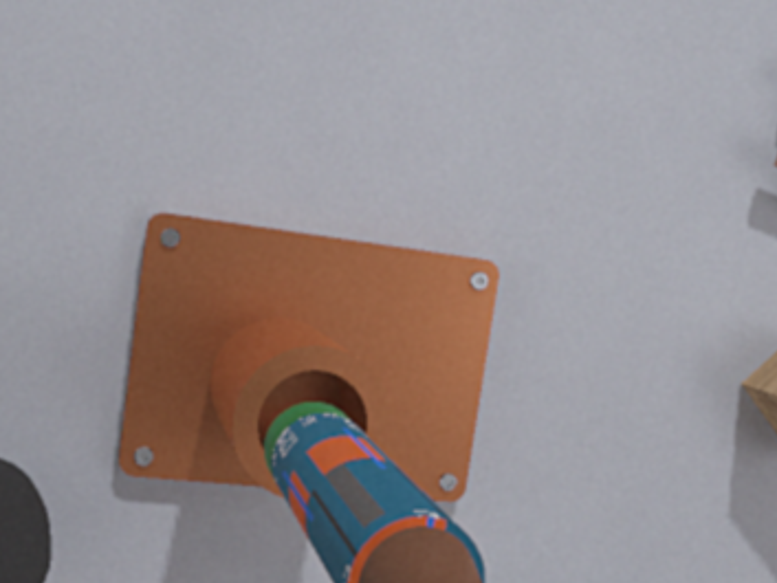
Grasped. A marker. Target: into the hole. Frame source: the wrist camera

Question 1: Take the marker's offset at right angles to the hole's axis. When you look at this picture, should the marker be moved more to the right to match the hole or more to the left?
right
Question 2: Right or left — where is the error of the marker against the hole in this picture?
Left
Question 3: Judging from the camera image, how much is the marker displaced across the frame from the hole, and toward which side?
5.1 mm toward the left
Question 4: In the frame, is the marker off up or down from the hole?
up
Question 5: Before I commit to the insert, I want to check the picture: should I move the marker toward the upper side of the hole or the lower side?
Move it toward the lower side in the picture.
